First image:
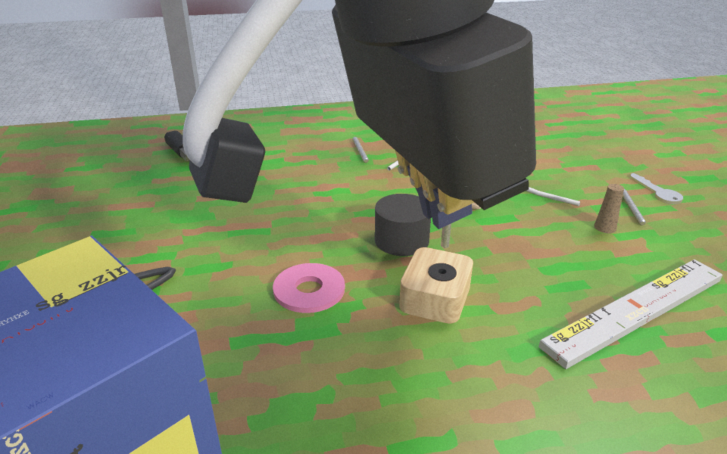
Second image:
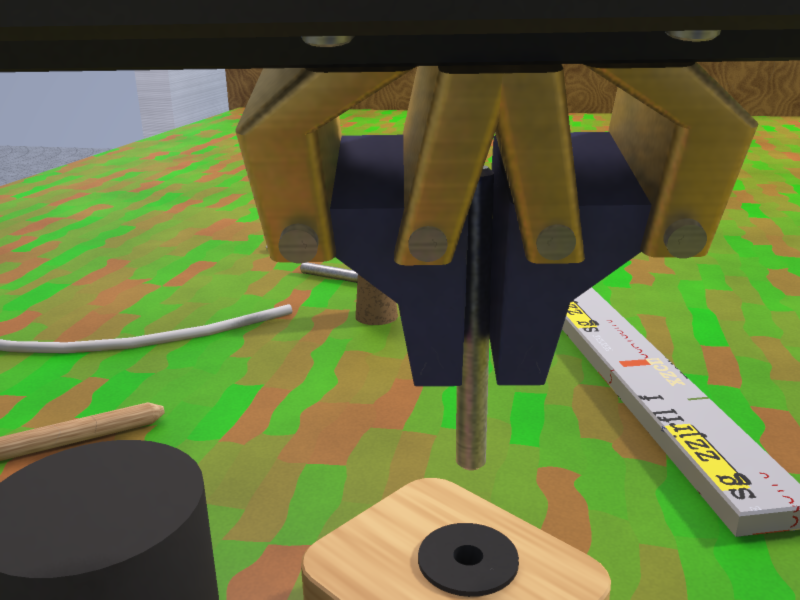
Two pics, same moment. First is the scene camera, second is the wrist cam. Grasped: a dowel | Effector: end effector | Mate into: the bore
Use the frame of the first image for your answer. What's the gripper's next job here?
It's lined up and straight, so push it straight in.
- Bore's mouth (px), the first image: [442, 271]
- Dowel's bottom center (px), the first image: [444, 246]
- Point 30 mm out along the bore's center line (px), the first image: [446, 229]
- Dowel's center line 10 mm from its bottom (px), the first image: [446, 232]
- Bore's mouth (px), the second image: [468, 555]
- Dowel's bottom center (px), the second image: [470, 464]
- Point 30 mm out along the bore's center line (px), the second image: [471, 400]
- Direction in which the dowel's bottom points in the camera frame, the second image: [0.02, 0.93, 0.37]
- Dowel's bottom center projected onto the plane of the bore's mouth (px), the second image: [468, 555]
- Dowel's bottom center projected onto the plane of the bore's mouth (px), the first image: [442, 271]
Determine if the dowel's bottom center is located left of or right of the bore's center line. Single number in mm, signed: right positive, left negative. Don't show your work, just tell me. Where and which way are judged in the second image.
0.1
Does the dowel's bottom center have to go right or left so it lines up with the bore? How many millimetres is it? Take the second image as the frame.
Left, 0.1 mm
